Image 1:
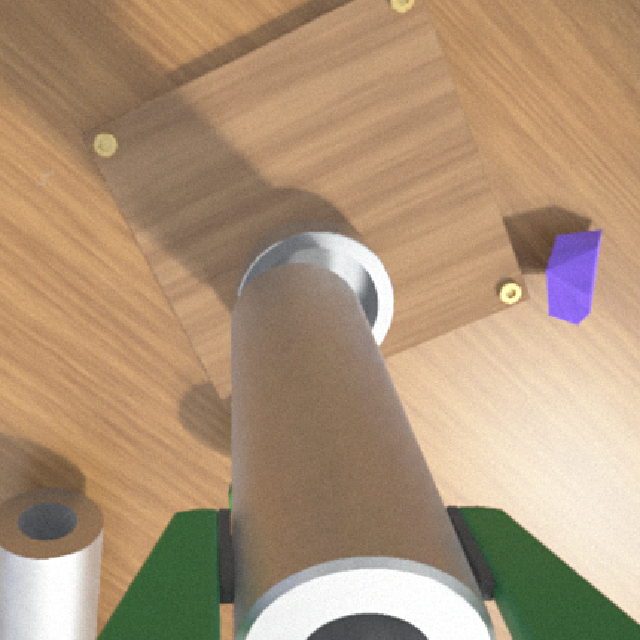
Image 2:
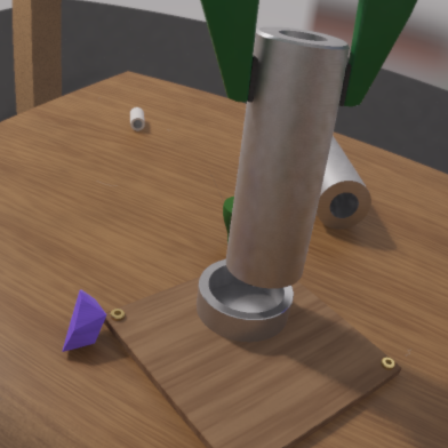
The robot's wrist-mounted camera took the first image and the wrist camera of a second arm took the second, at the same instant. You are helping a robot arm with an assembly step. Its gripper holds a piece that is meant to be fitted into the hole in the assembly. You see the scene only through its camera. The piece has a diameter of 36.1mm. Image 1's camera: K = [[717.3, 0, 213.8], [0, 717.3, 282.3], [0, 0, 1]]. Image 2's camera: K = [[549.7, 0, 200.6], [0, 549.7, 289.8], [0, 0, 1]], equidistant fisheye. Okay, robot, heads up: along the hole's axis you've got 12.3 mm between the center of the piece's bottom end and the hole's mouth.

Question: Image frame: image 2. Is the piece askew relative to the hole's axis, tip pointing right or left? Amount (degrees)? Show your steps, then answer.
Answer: Tip at [264, 265]
50 mm back along its center line: [282, 166]
If it were straight, that would be at [283, 169]
The difference has a component of 2.1 px left
At about 2.41 px/mm, that's 2.1 / 2.41 = 0.9 mm
Its back end leans asin(0.9 / 50) = 1° that way, so its tip points right
Answer: Right, 1 degree

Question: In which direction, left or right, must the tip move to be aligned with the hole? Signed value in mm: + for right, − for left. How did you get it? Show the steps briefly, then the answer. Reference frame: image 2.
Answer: Tip at [264, 265], hole at [246, 286]
Gap along the axis ≈ 12.3 mm
Pushed straight in, it lands at [260, 285]
Its miss has a component of 12.9 px right
Scale that way ≈ 2.11 px/mm
Offset = 12.9 / 2.11 = 6.1 mm
Answer: -6.1

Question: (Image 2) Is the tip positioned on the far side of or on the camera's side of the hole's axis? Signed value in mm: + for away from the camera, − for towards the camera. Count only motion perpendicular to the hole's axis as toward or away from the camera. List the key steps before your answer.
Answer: Image 2: tip at [264, 265], hole at [246, 286]
Image 1: tip at [296, 324], hole at [315, 308]
Let g be the gap along the axis, d the offset away from image 2's camera, and s the offset to the right in image 2
s ≈ 6.1 mm
In image 2 it looks 11.2 mm out along the axis: 0.78 g + 0.62 d - 0.01 s = 11.2
In image 1 it looks -6.3 mm across the axis (right is positive): -0.67 d - 0.75 s = -6.3
Solving: g = 12.4 mm, d = 2.6 mm
Answer: +2.6

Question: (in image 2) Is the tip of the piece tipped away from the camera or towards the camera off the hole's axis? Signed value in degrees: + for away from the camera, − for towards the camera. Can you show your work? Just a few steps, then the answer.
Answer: Tip at [264, 265]
50 mm back along its center line: [282, 166]
If it were straight, that would be at [283, 169]
The difference has a component of 3.1 px away from the camera
At about 1.04 px/mm, that's 3.1 / 1.04 = 3.0 mm
Its back end leans asin(3.0 / 50) = 3° that way, so its tip points towards the camera
Answer: -3

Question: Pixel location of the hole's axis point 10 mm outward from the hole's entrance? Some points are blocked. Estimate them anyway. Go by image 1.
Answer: [319, 321]

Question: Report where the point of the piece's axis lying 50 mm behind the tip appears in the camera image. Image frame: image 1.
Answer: [317, 430]

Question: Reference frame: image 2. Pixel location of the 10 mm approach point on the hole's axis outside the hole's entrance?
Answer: [249, 269]

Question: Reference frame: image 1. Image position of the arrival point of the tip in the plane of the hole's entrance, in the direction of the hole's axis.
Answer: [292, 308]
